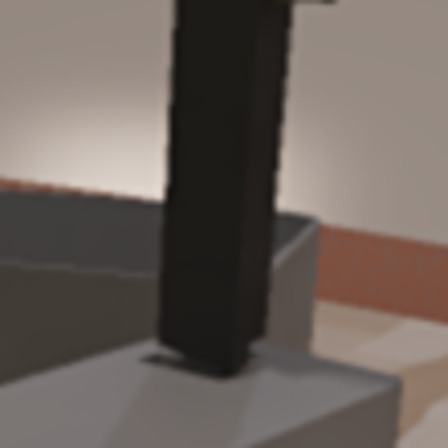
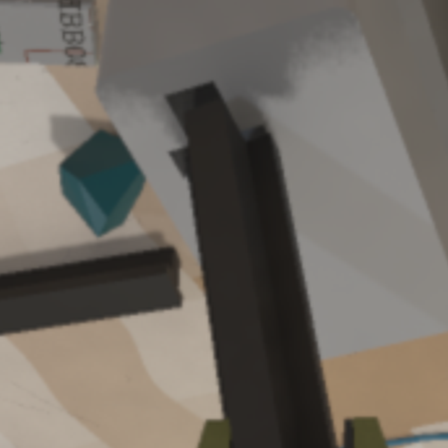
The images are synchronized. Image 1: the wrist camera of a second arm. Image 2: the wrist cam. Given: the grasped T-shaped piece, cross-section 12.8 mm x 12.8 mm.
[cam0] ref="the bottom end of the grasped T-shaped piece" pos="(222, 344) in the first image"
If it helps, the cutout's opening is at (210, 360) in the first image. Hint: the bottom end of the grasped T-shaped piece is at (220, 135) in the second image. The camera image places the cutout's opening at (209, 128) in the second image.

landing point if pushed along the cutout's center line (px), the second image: (220, 123)
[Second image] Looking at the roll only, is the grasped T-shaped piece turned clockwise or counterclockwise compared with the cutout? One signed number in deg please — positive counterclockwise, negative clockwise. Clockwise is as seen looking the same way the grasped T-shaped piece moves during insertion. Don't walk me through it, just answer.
0
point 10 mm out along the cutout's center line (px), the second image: (206, 178)
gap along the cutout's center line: 2.5 mm
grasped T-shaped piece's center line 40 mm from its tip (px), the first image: (242, 61)
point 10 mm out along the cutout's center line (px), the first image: (213, 289)
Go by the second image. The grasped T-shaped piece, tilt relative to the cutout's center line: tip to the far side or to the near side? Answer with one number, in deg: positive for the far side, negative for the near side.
-4
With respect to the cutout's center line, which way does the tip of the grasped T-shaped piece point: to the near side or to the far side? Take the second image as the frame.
near side
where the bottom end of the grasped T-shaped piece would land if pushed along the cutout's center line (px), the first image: (221, 362)
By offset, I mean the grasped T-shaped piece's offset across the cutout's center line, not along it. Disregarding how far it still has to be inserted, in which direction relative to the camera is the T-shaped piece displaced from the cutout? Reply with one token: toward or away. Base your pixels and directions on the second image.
toward
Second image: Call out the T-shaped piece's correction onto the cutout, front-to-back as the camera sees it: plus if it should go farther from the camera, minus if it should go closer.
+1.0 mm
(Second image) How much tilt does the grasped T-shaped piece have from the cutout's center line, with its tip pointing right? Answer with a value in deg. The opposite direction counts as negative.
-9
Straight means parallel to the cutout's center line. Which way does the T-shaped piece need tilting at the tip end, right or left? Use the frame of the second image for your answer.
Right
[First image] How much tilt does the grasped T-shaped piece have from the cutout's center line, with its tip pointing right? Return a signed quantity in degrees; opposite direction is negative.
-1
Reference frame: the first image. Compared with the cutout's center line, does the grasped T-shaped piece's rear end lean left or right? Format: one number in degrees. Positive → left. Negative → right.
-1
